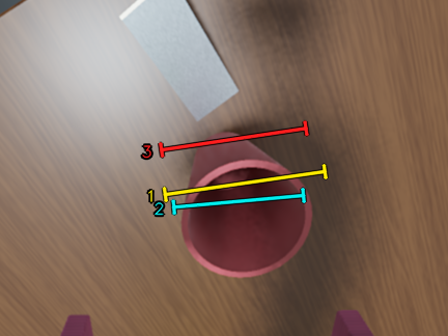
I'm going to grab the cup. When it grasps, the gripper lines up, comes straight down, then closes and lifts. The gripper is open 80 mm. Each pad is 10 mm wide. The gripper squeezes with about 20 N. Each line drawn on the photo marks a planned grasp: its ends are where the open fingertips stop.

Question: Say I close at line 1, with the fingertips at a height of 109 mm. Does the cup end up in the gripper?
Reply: No
